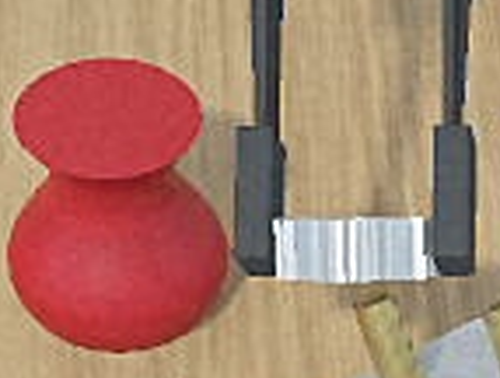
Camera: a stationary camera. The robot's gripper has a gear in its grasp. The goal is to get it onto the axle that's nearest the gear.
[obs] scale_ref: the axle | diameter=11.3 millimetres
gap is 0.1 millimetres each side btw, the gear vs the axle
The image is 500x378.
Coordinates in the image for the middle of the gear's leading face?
(356, 276)

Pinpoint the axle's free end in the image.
(371, 294)

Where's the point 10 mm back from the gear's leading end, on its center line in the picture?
(355, 236)

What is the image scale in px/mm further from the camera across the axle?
0.9

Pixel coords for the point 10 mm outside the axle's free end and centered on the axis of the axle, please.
(358, 257)

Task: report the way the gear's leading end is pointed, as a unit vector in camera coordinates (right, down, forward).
[0.01, 0.98, 0.18]

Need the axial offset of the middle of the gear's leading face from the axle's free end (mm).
8.2

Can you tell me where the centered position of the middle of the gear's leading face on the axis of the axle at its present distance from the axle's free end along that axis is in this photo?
(360, 264)

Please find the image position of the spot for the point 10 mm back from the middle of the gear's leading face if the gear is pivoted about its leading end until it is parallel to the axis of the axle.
(343, 239)

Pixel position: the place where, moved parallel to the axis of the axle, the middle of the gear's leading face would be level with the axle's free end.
(367, 307)

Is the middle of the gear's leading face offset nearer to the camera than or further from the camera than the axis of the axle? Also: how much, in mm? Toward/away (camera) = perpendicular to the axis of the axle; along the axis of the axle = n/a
Can't tell exactly from this view: somewhere between 26.0 mm nearer and 10.0 mm nearer. A closer look or another angle would help.

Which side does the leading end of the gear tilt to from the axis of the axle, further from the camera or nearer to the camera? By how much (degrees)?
9 deg nearer

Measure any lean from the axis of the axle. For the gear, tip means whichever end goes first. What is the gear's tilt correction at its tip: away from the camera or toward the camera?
The tip needs 9° away from the camera.

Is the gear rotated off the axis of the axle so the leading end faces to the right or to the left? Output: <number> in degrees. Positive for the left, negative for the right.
18

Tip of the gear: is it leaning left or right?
Left.

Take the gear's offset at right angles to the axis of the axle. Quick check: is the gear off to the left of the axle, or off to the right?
It's off to the left.

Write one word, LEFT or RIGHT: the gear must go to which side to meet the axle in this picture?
RIGHT
